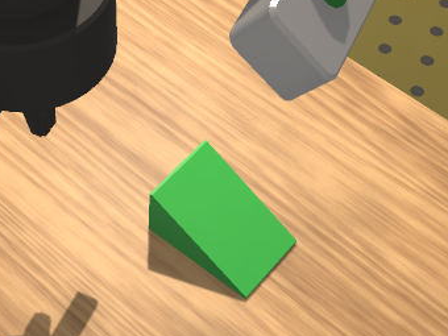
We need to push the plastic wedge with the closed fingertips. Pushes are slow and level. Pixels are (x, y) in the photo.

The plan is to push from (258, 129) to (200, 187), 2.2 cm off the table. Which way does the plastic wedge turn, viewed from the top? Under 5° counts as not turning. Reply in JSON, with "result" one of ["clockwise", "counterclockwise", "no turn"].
{"result": "counterclockwise"}
